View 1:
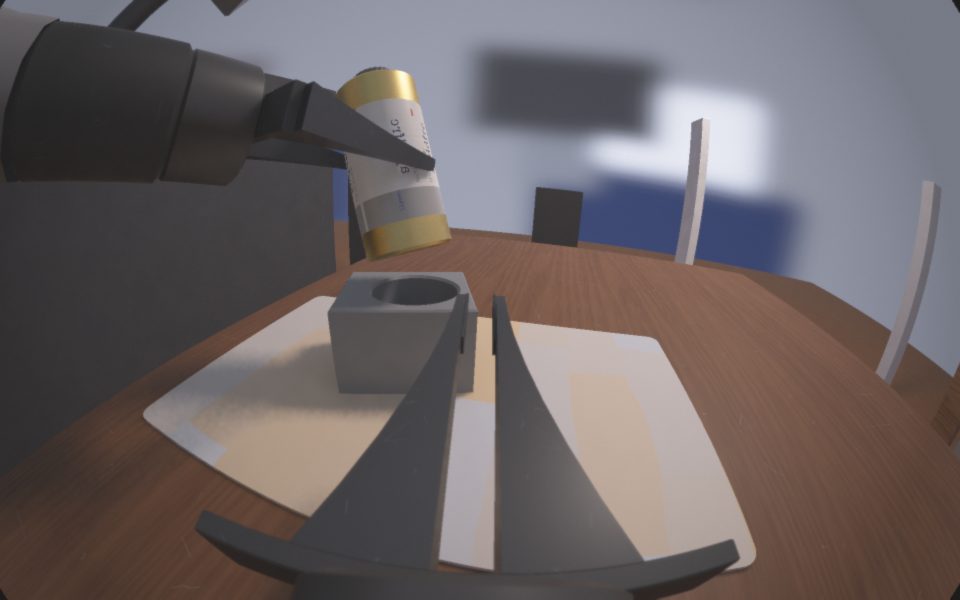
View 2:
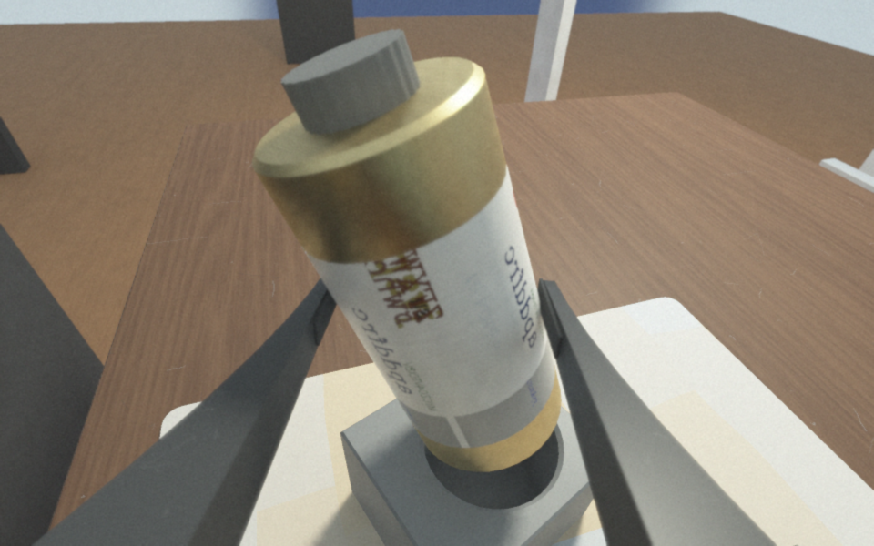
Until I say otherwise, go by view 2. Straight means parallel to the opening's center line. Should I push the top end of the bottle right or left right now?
Right

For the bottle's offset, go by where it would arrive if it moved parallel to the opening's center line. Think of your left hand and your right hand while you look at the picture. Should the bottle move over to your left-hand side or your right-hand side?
It should move over to the right-hand side.
